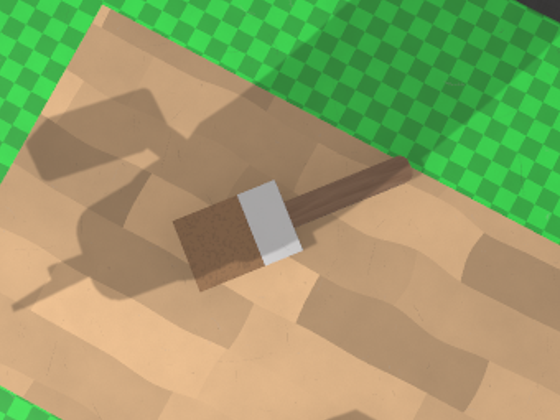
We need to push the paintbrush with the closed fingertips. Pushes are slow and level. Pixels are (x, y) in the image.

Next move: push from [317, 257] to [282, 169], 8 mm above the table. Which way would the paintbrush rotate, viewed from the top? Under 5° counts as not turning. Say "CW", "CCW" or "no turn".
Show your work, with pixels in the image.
In the image, it goes mostly up.
The center of mass is at [278, 219].
The push's line passes right of the center of mass.
Pushing up, right of the center of mass, turns it counterclockwise.
Answer: CCW
